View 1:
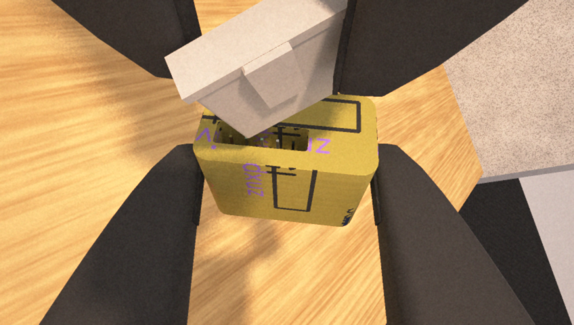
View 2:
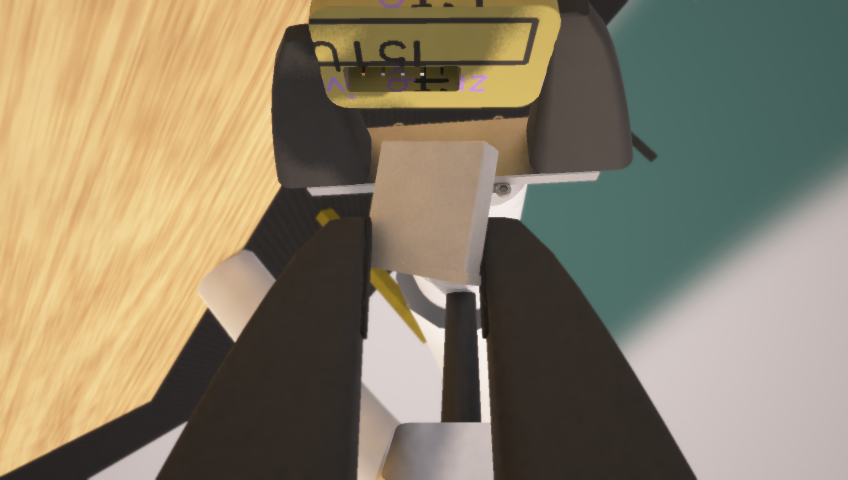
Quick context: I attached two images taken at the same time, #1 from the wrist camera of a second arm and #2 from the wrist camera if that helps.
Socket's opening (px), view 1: [261, 135]
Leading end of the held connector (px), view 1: [290, 100]
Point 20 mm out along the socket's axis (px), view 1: [256, 78]
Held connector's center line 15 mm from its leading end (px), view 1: [273, 69]
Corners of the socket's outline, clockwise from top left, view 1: [218, 120], [309, 129], [307, 151], [212, 142]
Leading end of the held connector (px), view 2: [438, 145]
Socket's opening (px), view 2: [402, 79]
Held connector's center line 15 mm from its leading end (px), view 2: [426, 218]
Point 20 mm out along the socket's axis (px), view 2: [401, 156]
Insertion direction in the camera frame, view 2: [0.00, -0.90, 0.44]
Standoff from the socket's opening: 16.1 mm
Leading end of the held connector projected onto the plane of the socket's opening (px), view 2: [436, 84]
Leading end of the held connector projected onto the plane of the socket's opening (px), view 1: [288, 143]

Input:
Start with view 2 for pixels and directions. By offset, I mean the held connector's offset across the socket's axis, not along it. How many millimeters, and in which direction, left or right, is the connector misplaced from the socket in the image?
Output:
7.4 mm, right

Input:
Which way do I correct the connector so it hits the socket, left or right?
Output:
left

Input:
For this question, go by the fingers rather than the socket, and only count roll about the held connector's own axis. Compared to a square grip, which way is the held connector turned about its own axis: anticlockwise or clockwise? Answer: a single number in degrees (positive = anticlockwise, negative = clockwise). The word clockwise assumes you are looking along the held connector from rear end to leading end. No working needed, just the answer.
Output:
+31.6

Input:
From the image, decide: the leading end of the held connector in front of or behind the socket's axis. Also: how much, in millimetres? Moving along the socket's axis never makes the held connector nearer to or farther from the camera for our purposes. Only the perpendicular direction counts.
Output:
1.5 mm behind

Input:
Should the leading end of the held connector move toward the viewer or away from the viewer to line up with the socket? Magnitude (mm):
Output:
1.5 mm toward

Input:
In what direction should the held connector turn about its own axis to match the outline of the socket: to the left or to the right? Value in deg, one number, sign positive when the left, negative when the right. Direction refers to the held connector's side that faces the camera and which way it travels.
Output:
-29.6

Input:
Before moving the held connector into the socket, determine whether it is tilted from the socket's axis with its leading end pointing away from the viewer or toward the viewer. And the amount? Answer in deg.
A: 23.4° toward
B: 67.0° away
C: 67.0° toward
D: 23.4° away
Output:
A

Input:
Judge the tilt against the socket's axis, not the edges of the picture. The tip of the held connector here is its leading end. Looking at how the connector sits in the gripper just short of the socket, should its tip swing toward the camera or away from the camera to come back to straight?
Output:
Its tip should swing 23.4° away from the camera.

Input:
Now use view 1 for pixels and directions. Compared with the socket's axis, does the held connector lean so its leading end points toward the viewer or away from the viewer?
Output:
Away

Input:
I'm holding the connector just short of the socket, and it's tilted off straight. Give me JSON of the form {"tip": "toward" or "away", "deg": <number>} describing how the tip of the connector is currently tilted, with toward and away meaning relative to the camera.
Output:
{"tip": "away", "deg": 21.6}

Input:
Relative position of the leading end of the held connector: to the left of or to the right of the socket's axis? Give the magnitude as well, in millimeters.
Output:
7.0 mm right
